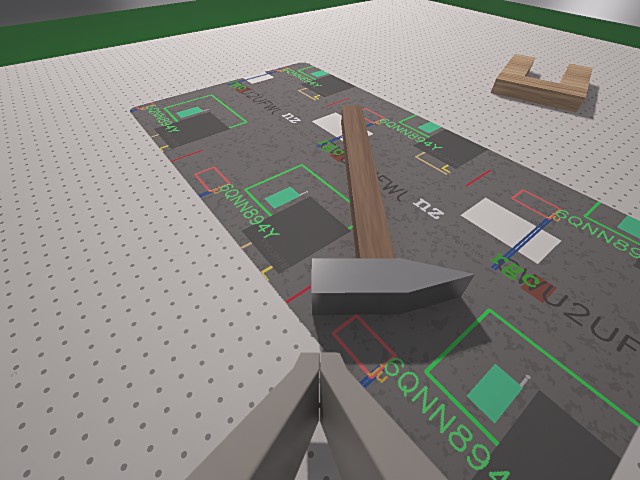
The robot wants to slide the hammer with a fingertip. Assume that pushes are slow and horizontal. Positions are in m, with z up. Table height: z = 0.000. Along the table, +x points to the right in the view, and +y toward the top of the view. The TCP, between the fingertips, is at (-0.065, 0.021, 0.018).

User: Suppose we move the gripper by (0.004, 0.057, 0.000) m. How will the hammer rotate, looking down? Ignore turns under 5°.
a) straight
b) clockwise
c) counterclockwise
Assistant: b

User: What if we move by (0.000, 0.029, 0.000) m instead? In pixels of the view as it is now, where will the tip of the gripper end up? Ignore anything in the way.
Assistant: (319, 319)

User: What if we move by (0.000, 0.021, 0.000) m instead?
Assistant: (319, 333)

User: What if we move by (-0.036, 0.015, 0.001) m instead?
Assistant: (245, 342)

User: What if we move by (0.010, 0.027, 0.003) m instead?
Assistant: (339, 319)

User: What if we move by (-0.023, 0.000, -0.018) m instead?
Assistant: (274, 388)

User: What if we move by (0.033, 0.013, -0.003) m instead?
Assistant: (386, 351)

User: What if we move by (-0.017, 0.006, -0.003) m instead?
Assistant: (285, 364)
